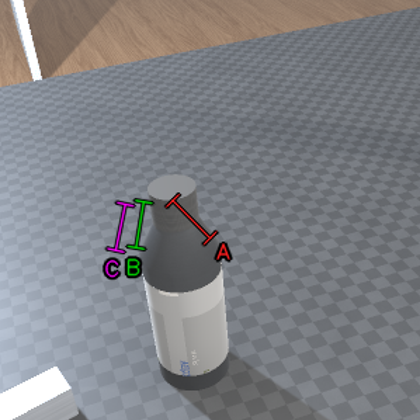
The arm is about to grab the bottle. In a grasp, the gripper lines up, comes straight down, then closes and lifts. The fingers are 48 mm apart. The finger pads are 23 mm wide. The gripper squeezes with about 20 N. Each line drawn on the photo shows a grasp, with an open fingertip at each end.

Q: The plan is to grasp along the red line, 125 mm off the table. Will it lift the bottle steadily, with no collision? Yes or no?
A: Yes
